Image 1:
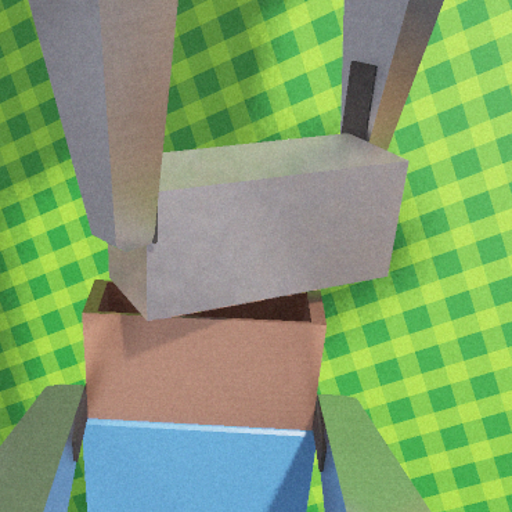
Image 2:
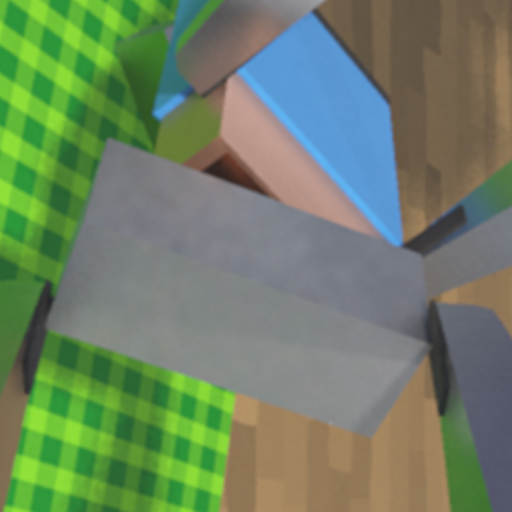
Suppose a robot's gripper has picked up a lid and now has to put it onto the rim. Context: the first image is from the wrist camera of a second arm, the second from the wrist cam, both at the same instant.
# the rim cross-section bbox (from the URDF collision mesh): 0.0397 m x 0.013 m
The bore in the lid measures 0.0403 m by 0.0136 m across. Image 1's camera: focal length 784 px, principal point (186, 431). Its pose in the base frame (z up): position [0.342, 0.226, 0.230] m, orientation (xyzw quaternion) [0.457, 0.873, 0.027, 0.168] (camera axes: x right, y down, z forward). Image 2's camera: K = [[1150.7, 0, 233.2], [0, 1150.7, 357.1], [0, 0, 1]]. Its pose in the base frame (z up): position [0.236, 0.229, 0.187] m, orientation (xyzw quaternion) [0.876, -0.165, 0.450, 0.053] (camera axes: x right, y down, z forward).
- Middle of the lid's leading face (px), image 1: (249, 278)
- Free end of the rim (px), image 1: (205, 301)
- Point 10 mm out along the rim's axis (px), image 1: (207, 244)
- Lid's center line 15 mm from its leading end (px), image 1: (256, 187)
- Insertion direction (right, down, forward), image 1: [-0.02, 0.82, 0.58]
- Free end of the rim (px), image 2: (278, 263)
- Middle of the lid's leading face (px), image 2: (245, 246)
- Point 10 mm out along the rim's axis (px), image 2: (276, 306)
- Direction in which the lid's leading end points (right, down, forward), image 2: [0.06, -0.63, 0.77]
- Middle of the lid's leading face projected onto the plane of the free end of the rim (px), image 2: (247, 227)
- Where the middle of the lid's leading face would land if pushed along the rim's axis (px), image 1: (247, 304)

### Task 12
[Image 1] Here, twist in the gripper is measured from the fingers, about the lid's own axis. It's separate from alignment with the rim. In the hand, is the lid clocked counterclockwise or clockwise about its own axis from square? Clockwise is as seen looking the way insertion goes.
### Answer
Clockwise

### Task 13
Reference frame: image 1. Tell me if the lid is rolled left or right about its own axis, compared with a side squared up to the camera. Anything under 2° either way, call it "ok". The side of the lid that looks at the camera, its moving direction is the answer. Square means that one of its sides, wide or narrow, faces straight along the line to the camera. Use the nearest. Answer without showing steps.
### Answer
Right

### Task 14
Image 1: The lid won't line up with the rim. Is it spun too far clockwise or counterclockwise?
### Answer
It's spun 27.9° too far counterclockwise.

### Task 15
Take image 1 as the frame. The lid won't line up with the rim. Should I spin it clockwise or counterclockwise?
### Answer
Spin it 27.9° clockwise.

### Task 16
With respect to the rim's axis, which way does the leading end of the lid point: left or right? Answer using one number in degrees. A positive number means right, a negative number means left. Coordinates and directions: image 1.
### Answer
0.0

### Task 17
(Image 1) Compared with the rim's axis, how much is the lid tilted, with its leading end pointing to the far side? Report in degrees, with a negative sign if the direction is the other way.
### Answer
0.0
